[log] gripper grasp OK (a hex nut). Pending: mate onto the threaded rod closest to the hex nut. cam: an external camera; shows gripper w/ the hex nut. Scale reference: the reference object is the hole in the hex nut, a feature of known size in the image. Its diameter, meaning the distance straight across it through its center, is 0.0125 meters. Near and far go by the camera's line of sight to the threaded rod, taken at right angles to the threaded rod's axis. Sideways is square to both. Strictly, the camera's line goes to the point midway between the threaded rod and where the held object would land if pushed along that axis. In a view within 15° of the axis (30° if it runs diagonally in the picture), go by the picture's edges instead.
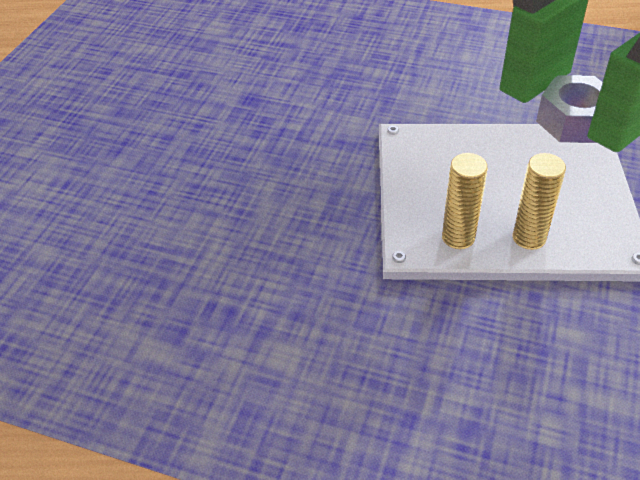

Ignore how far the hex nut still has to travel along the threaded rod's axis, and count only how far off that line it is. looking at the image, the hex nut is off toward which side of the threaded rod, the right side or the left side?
the right side
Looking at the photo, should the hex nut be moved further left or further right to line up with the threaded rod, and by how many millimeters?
Further left, 4.4 mm
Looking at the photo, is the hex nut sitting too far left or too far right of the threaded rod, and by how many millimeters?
Too far right, 4.4 mm
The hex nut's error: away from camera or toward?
Away from the camera.
